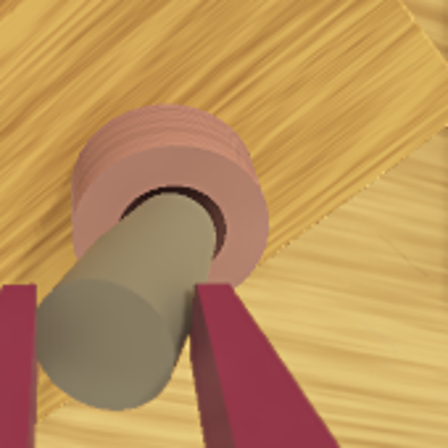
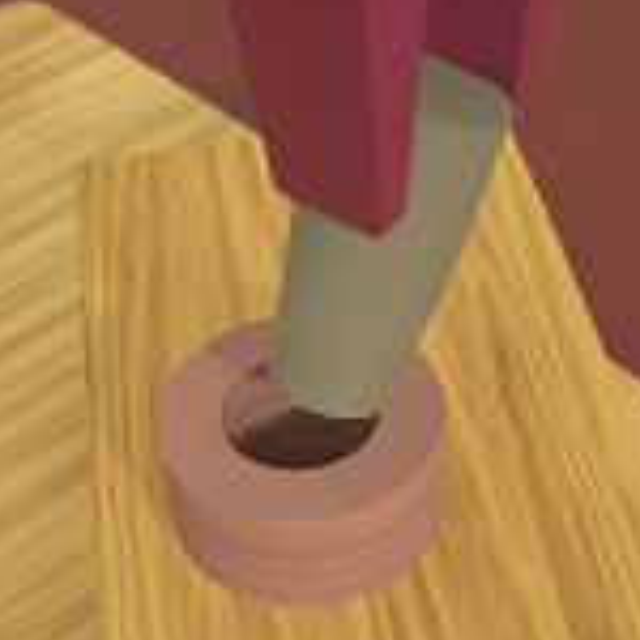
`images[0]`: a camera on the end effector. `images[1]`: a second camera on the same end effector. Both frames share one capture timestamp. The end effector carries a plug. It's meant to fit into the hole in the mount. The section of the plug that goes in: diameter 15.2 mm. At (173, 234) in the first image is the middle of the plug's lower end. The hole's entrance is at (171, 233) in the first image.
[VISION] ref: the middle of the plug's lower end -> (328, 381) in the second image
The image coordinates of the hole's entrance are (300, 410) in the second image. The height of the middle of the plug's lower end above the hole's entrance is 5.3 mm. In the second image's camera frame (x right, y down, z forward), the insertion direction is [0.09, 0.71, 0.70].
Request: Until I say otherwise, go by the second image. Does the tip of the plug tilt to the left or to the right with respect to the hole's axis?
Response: Left
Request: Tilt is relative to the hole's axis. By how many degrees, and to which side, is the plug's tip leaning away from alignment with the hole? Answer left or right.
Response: 19 degrees, left
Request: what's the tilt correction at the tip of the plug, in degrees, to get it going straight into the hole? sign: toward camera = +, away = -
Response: -11°
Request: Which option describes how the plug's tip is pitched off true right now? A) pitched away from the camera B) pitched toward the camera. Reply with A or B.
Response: B
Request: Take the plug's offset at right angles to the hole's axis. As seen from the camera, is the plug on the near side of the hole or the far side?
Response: near
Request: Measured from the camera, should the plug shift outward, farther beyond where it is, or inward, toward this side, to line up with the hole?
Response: Outward
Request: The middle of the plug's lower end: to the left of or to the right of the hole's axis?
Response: Right
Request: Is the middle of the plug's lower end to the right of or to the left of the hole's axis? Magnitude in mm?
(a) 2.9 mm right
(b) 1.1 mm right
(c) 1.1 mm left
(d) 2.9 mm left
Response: a
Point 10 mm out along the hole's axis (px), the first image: (178, 275)
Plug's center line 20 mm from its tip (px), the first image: (130, 302)
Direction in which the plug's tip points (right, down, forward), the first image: [0.36, -0.44, 0.82]
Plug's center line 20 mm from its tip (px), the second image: (388, 192)
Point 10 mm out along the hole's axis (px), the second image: (292, 334)
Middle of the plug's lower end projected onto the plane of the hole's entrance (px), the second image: (331, 421)
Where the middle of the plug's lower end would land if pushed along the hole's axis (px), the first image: (169, 213)
